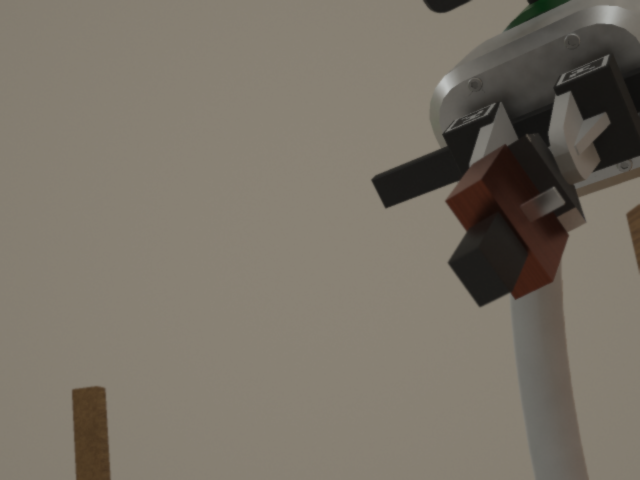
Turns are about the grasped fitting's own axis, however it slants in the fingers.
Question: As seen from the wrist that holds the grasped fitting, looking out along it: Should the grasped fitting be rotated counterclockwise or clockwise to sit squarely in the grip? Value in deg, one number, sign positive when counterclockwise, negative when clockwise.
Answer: 11
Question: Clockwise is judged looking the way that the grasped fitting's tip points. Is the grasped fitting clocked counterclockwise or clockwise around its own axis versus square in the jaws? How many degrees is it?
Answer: clockwise, 11°
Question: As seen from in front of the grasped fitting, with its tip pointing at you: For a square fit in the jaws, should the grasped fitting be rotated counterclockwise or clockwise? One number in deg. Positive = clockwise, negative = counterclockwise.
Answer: 11
